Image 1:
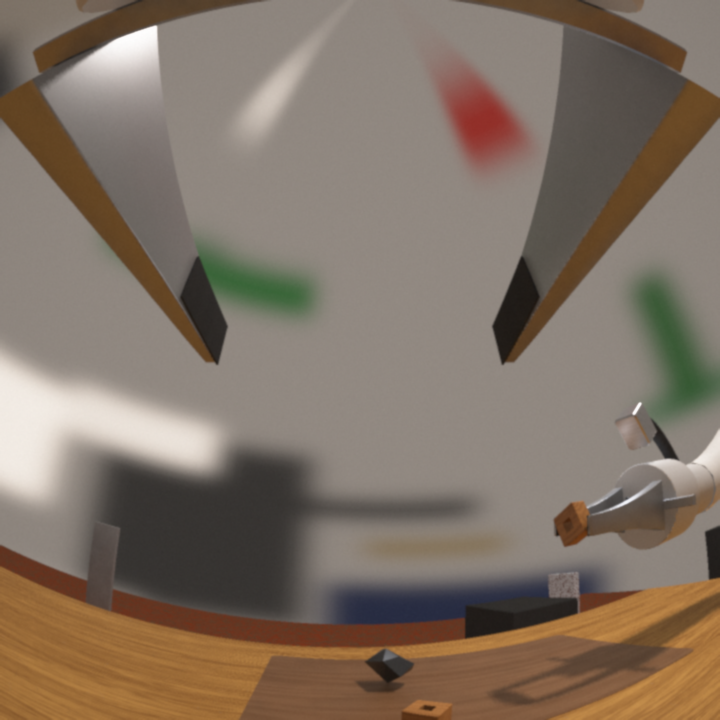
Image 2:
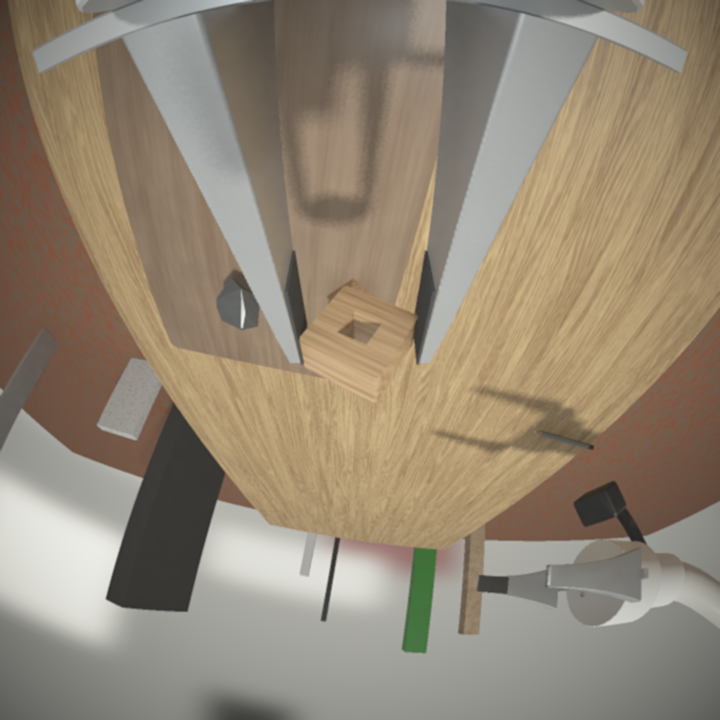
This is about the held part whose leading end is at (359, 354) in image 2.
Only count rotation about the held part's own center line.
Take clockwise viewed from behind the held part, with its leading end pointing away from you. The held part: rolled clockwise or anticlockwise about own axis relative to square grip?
clockwise
